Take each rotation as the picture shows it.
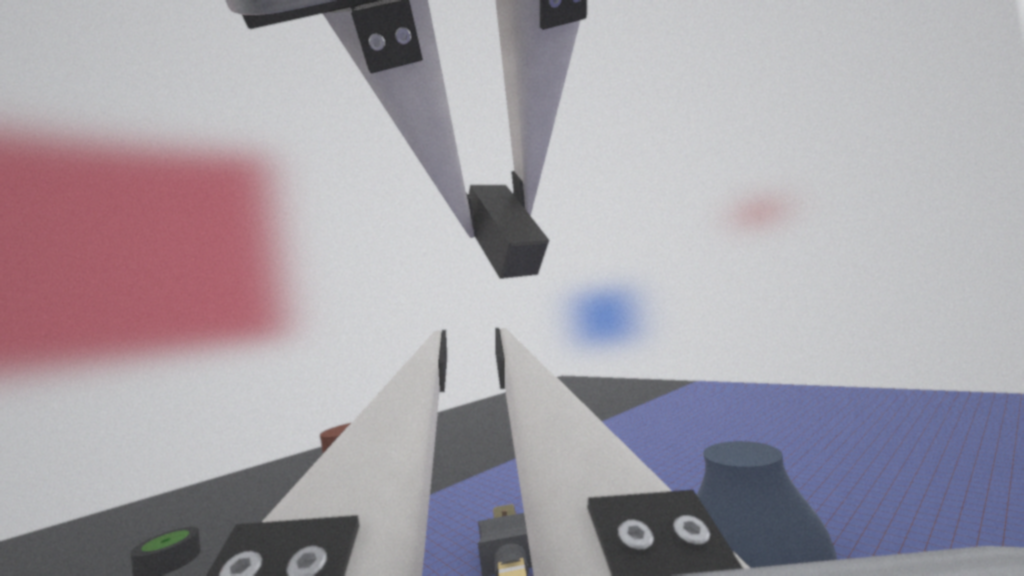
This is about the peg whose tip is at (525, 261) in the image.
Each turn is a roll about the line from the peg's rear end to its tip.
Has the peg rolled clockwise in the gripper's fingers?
yes
